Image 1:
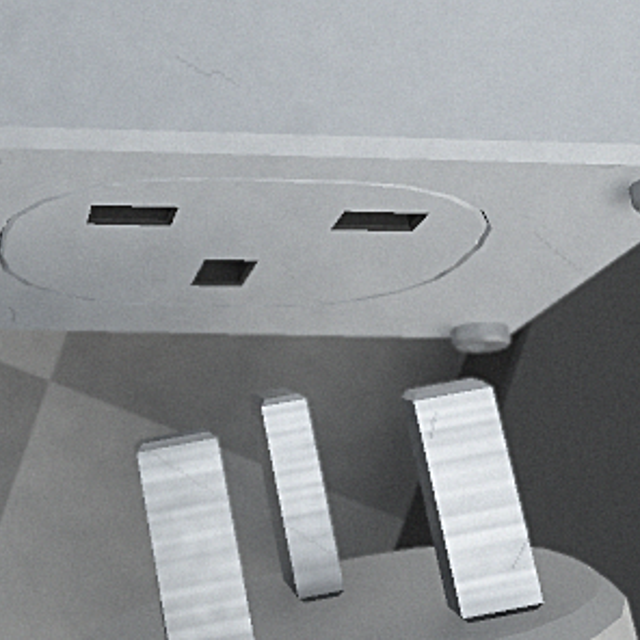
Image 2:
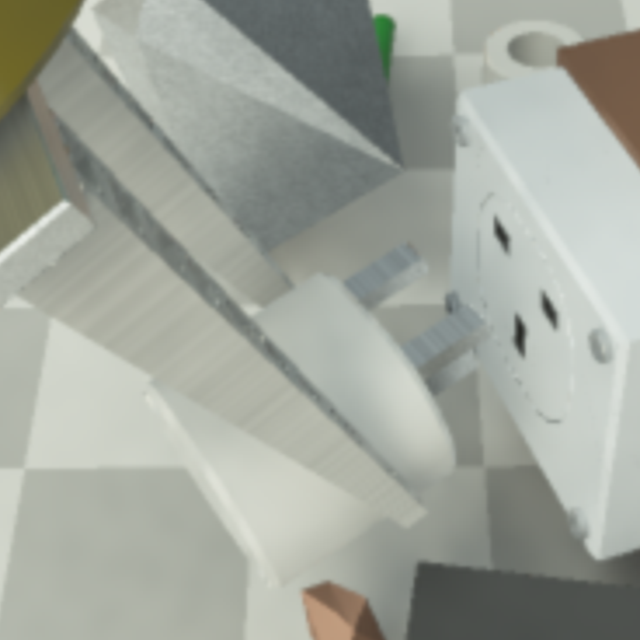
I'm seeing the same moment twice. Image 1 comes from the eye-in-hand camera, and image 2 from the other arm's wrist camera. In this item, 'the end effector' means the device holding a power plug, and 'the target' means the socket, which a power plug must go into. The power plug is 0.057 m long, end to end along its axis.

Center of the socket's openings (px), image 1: (237, 250)
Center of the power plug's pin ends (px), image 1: (289, 400)
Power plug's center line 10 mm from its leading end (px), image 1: (314, 526)
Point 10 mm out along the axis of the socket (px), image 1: (244, 361)
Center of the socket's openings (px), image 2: (522, 308)
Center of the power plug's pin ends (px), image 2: (461, 320)
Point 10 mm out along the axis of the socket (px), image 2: (474, 321)
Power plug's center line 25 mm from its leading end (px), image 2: (351, 392)
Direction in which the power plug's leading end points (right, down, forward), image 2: [0.83, -0.53, 0.19]
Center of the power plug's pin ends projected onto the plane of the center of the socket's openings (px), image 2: (529, 302)
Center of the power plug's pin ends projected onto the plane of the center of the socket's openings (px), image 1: (276, 237)

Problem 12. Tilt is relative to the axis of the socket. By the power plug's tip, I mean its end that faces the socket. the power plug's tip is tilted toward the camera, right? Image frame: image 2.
yes

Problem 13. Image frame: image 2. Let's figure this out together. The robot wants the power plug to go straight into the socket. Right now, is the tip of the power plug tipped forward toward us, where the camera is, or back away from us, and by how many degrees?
Forward toward us, 4 degrees.

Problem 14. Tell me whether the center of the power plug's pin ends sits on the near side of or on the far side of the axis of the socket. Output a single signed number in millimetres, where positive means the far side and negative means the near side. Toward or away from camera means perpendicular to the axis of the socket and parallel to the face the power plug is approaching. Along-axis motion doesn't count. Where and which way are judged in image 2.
-5

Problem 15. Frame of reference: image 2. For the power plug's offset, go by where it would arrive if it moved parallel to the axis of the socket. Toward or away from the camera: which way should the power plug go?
Away from the camera

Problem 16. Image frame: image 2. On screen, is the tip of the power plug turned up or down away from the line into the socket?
up

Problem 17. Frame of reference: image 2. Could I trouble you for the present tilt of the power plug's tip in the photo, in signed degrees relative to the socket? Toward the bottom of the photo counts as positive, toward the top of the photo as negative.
-18°

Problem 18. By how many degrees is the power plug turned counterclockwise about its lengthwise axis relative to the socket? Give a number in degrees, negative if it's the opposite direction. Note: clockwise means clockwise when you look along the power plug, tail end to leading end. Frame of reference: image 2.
+5
